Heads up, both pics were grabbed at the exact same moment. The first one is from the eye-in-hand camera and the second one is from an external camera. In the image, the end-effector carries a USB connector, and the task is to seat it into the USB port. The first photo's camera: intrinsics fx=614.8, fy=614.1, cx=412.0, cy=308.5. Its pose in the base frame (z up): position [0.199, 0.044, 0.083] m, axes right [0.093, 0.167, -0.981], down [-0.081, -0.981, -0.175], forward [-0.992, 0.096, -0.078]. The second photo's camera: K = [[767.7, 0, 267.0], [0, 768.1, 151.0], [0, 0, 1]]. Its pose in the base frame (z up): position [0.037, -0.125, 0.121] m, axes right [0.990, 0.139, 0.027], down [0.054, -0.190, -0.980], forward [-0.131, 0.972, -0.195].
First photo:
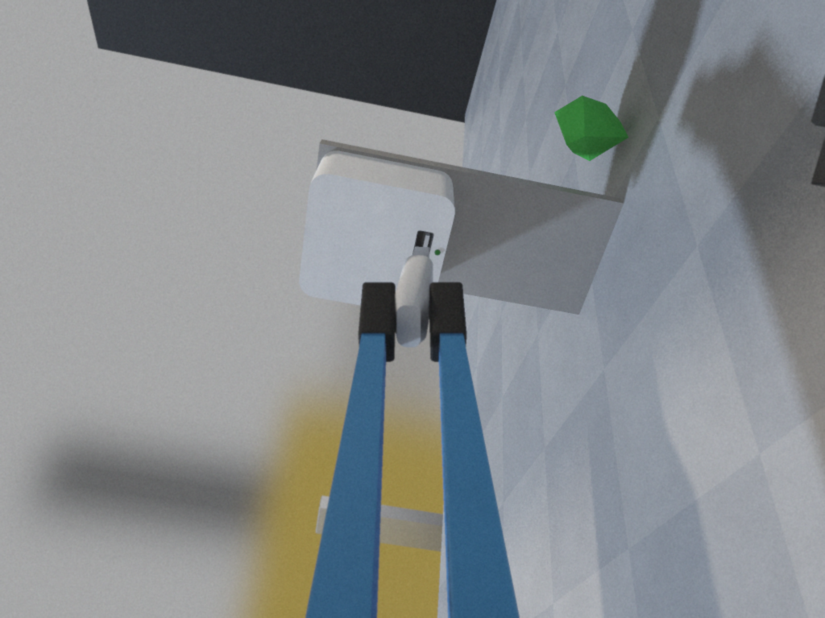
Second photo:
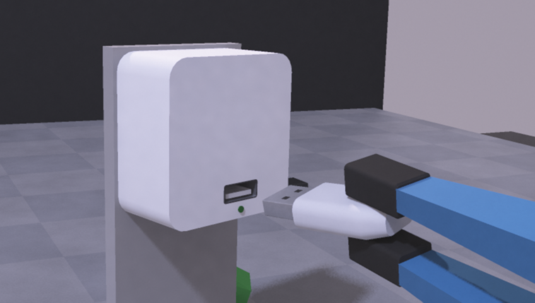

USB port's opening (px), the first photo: (422, 249)
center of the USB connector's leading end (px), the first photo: (422, 264)
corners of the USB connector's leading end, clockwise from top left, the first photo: (415, 246), (429, 246), (429, 282), (414, 282)
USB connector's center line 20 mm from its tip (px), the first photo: (415, 293)
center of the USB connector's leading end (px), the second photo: (277, 200)
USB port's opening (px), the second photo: (240, 191)
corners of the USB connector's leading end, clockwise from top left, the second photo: (261, 200), (289, 184), (292, 199), (264, 215)
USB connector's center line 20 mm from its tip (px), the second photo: (336, 208)
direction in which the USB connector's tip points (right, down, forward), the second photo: [-0.74, -0.07, 0.67]
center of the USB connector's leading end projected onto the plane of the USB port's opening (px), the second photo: (244, 190)
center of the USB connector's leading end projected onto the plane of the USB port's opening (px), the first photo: (422, 245)
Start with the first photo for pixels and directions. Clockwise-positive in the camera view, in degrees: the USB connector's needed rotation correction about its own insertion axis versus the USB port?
11°
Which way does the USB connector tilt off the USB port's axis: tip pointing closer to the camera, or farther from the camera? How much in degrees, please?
4° farther
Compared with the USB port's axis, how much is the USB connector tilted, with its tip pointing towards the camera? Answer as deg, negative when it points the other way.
-4
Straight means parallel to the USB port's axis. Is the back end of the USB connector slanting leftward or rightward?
It slants leftward.
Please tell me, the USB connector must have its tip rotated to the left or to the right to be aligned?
To the left.
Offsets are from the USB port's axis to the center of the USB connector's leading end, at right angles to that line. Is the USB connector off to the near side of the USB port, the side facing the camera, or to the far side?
near
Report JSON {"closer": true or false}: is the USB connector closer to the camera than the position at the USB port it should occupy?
{"closer": true}
